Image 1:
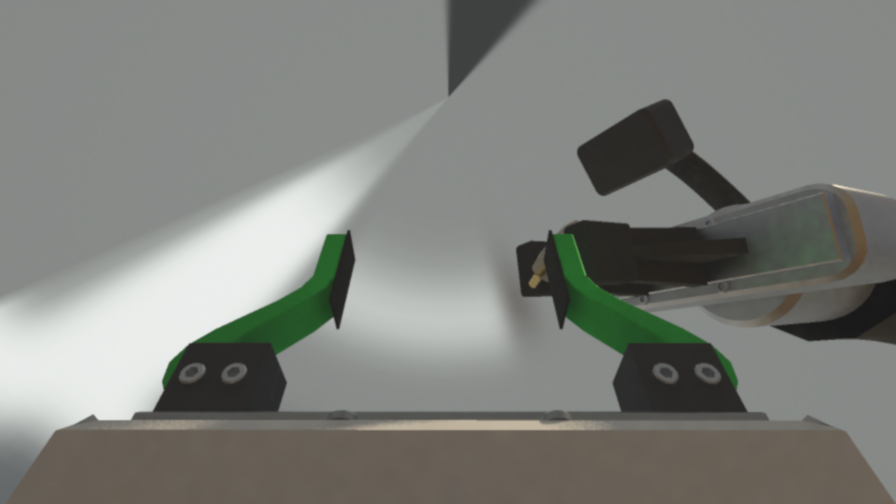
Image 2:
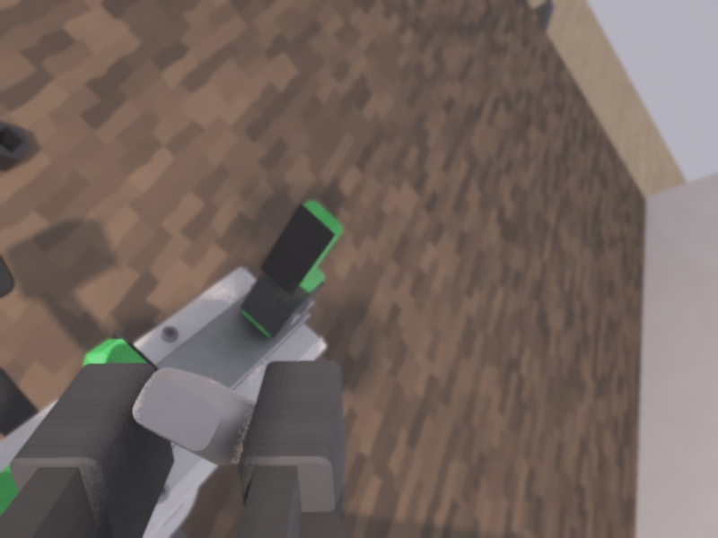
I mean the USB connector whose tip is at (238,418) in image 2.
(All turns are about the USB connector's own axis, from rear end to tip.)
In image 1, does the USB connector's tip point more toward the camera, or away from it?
toward

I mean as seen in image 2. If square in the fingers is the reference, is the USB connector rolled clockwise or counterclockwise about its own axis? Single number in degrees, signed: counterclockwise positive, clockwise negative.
-25.3

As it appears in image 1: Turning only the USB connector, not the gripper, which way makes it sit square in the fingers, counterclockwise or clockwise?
clockwise

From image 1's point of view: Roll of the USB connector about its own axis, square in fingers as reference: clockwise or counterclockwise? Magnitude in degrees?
counterclockwise, 25.3 deg
